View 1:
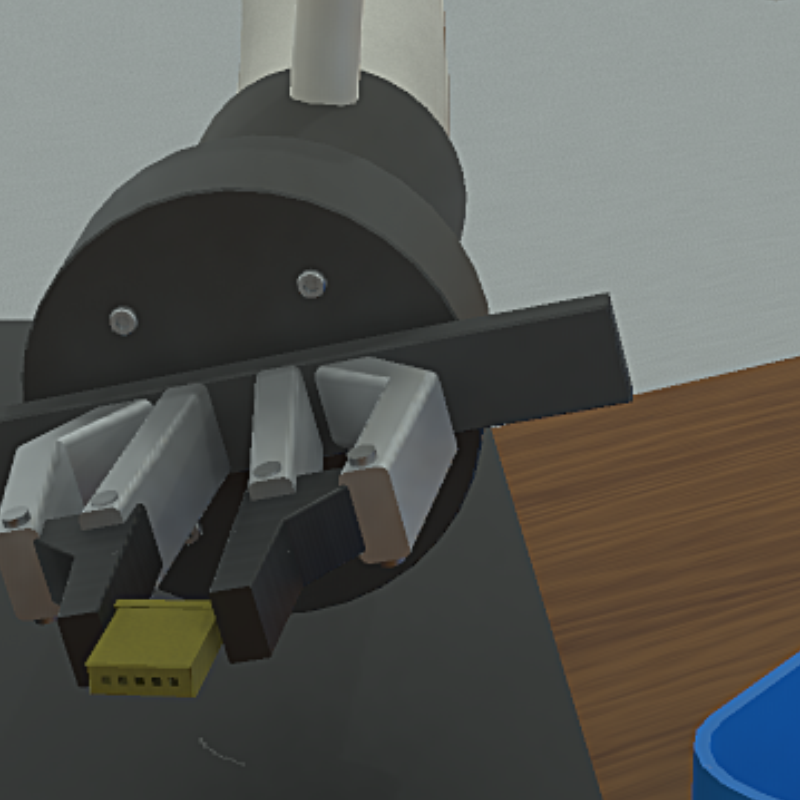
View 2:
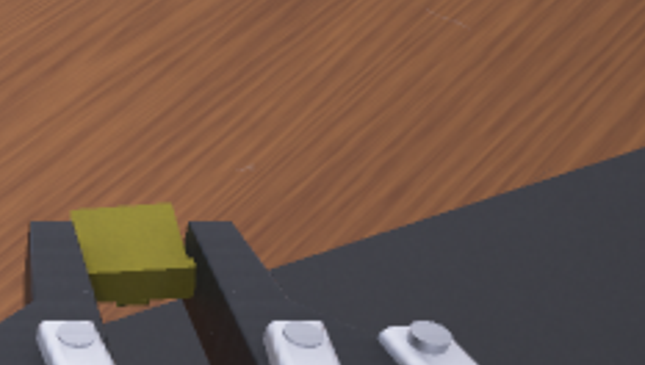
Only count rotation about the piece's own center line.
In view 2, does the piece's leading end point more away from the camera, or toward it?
away
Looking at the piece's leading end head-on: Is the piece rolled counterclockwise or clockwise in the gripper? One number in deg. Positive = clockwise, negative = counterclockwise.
8.4
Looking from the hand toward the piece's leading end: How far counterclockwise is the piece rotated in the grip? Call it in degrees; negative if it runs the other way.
8.4
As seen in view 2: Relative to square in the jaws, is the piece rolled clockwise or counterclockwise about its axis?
counterclockwise
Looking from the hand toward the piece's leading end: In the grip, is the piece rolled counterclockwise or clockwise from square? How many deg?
counterclockwise, 8.4°
